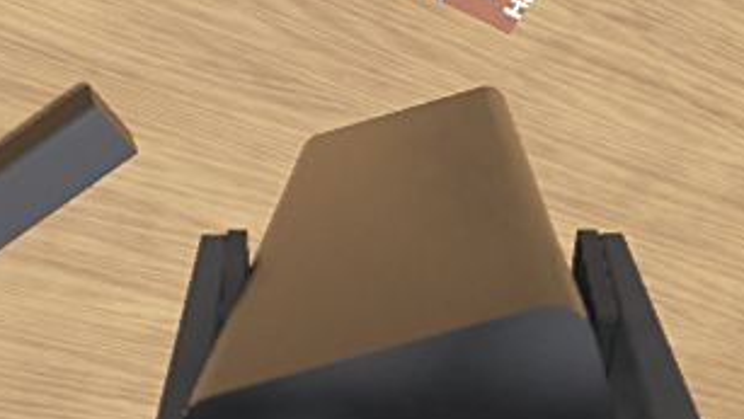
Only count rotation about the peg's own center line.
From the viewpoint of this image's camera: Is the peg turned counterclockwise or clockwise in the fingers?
counterclockwise
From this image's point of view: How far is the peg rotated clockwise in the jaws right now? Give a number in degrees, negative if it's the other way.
-17
